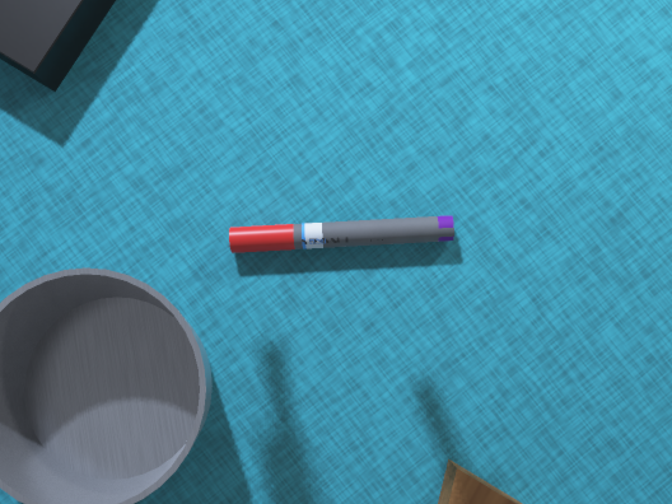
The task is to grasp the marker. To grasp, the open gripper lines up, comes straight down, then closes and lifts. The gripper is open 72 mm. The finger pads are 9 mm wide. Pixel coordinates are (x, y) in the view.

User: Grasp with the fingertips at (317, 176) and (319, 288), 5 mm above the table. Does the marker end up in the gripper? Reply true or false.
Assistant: true
